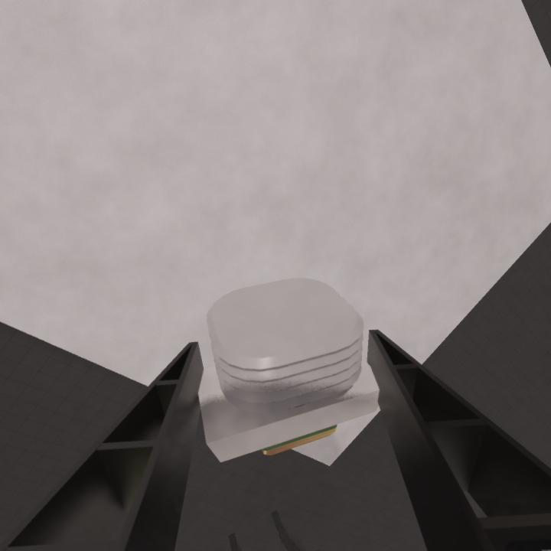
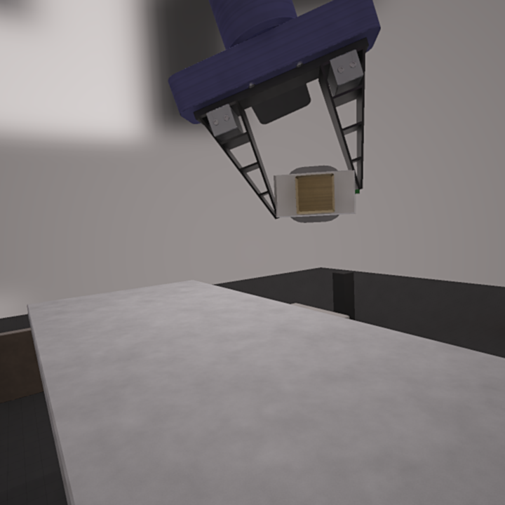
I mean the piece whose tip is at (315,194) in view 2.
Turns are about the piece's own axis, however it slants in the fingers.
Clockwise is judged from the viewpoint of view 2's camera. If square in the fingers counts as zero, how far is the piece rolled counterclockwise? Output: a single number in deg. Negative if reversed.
-16
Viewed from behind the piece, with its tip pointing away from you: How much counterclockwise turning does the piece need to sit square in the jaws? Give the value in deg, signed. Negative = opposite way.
-16
